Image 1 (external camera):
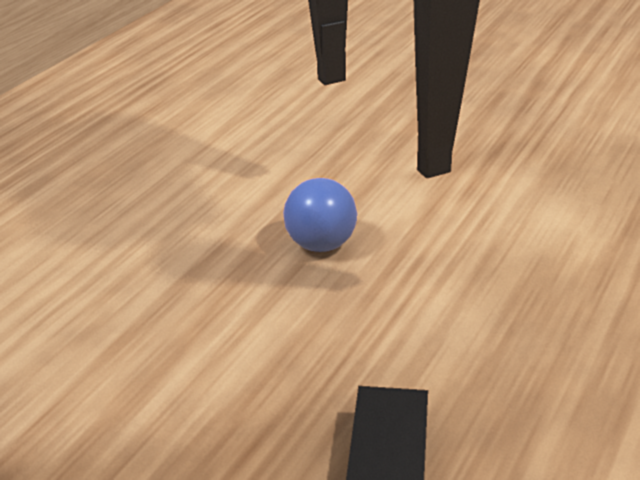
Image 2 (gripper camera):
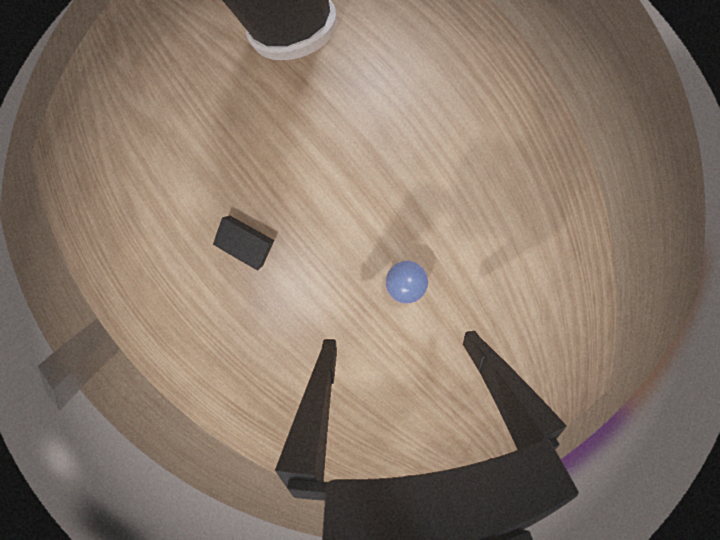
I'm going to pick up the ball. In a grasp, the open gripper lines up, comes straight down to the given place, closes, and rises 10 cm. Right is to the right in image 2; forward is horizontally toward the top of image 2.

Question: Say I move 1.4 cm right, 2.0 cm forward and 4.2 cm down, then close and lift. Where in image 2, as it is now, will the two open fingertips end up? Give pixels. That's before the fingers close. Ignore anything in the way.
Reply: (355, 299) and (464, 294)

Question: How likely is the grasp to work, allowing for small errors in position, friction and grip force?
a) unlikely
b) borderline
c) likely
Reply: a
